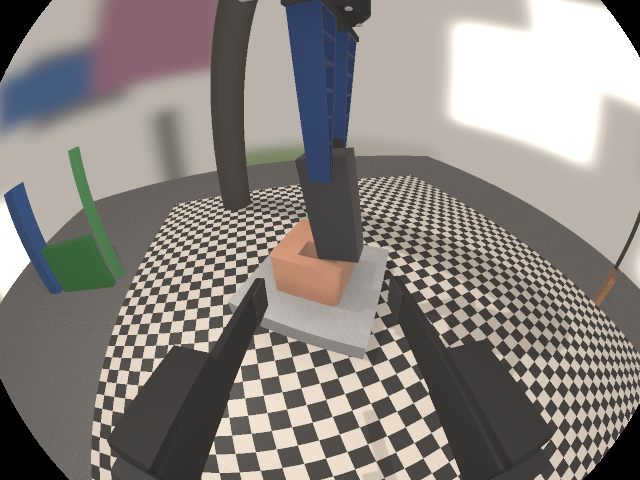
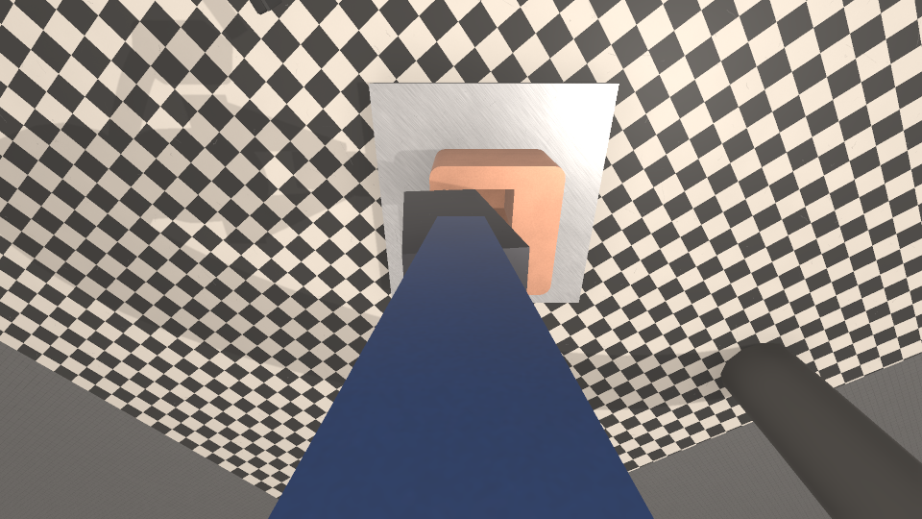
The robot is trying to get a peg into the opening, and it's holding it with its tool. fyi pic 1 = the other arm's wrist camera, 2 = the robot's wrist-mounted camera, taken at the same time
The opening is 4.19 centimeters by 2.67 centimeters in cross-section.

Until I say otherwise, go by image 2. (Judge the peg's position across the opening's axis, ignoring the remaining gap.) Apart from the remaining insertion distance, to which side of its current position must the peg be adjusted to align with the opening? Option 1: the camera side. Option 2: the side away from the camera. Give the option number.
2

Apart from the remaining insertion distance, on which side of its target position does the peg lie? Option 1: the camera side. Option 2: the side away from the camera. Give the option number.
1

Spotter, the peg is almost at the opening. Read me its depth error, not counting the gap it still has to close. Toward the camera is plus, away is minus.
+1 mm

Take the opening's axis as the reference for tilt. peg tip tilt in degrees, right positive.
-8

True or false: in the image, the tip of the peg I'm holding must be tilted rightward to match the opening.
True

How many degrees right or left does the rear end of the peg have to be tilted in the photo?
8° left.

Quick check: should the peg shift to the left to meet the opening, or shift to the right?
It should shift to the right.

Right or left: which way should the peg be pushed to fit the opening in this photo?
It should be pushed to the right.

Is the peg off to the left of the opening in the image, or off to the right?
It's off to the left.

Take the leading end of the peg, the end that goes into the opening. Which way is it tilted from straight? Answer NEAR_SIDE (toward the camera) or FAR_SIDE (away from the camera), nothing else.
FAR_SIDE
